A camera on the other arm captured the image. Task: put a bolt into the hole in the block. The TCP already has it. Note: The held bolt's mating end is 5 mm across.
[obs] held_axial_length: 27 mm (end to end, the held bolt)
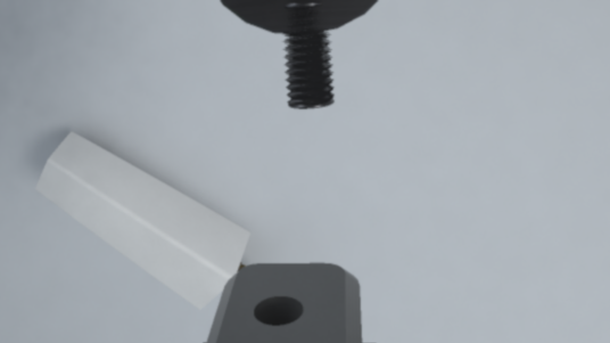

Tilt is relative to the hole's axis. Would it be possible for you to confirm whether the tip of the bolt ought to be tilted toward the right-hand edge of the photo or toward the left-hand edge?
It ought to be tilted toward the left-hand edge.
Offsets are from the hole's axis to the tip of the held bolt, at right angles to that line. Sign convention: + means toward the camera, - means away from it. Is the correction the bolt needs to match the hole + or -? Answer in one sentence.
The correction is +.
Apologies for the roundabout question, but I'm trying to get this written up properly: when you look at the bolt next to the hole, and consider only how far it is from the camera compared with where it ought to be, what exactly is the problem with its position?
It's too far from the camera
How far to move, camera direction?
3.7 mm toward the camera.
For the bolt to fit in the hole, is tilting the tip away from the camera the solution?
Yes
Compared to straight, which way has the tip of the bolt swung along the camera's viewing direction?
Toward the camera
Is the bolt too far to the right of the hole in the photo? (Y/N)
Y
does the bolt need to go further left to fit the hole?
yes
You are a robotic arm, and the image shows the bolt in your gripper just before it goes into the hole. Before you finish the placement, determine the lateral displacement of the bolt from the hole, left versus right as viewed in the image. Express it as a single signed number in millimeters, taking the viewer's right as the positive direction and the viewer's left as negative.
+4.6 mm
